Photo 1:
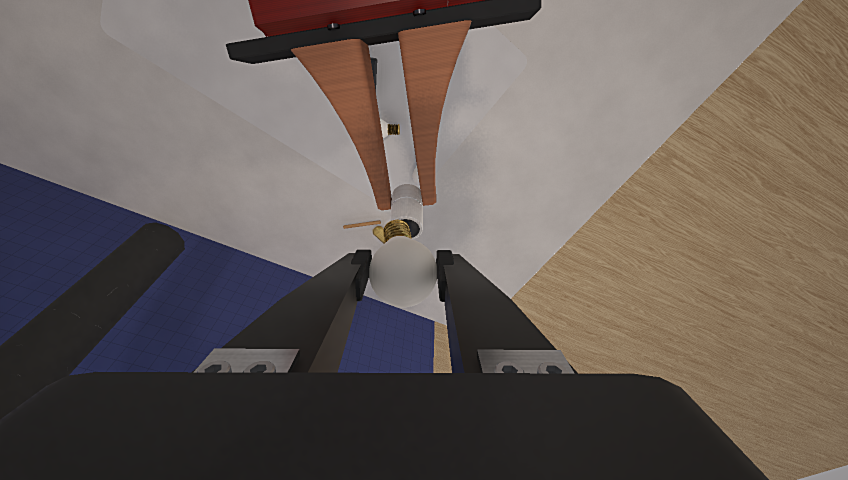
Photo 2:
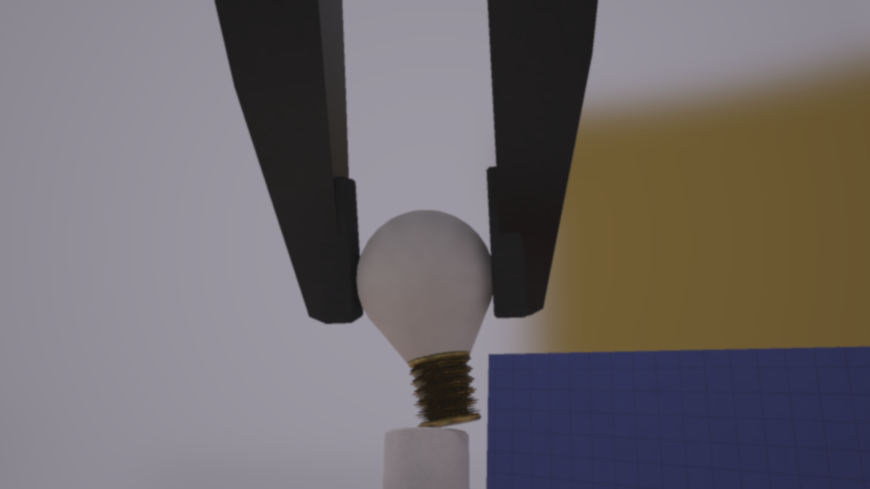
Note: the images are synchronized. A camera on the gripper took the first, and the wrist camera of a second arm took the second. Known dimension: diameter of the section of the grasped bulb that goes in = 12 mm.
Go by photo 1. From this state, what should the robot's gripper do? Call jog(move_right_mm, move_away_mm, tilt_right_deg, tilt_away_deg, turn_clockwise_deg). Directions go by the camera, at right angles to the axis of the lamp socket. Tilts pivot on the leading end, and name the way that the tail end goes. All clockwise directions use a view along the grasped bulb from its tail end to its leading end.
jog(4.4, 0.6, -8, 8, 0)
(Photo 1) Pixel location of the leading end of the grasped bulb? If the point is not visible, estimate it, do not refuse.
(396, 229)
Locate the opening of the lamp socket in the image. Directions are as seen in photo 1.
(406, 229)
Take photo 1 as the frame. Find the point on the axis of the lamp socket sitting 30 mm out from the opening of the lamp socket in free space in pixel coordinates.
(403, 282)
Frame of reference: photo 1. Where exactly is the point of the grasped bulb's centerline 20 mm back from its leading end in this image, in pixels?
(401, 259)
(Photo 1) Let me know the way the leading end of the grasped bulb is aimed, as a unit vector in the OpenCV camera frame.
[-0.16, -0.63, 0.76]
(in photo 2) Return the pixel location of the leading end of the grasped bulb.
(449, 424)
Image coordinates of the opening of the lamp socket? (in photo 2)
(426, 432)
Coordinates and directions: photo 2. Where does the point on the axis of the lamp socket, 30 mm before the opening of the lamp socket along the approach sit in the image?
(429, 277)
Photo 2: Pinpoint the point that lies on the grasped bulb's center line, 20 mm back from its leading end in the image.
(431, 315)
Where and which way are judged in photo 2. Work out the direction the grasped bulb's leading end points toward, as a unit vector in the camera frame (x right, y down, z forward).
[0.16, 0.93, -0.32]
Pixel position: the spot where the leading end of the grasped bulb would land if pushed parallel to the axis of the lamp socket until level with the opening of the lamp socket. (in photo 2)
(449, 431)
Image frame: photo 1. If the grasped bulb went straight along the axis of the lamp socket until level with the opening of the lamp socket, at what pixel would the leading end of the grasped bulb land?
(396, 227)
